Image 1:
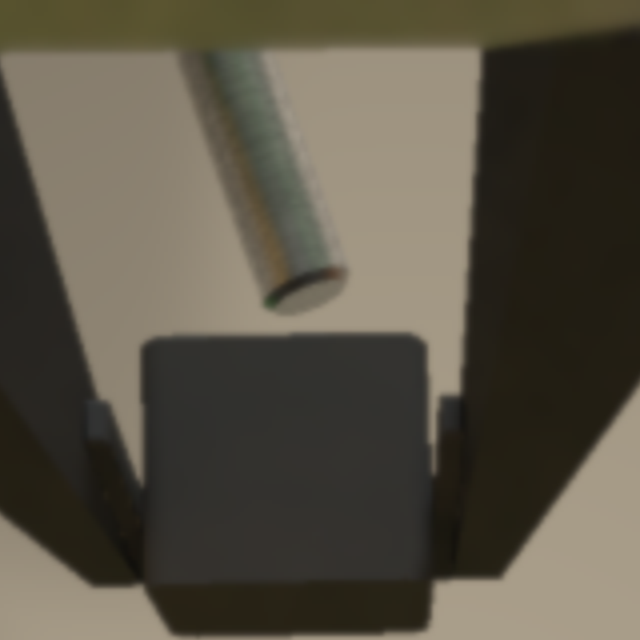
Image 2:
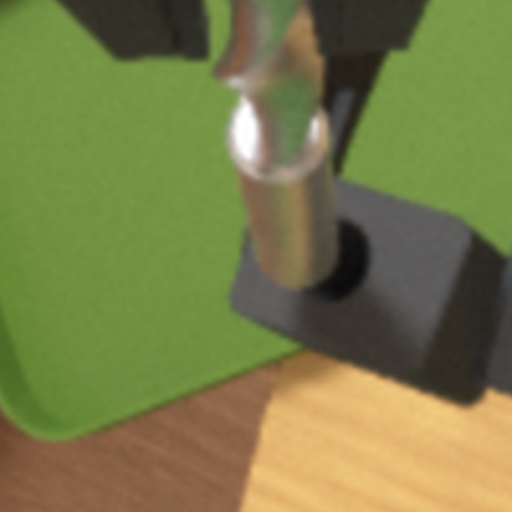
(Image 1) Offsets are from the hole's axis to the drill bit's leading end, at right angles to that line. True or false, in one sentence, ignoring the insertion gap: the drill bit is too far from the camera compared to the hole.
True, it is too far from the camera.

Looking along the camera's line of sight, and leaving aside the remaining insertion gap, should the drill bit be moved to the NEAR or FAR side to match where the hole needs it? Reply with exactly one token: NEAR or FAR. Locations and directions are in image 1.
NEAR

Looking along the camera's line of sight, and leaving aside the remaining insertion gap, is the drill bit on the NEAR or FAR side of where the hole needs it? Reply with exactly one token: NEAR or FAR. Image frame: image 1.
FAR

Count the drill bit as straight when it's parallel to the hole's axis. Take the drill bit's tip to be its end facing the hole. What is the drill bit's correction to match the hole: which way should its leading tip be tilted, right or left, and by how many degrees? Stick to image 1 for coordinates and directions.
Left, 19 degrees

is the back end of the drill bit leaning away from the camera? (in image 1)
no

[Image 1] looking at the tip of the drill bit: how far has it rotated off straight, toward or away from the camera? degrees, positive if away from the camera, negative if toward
+10°
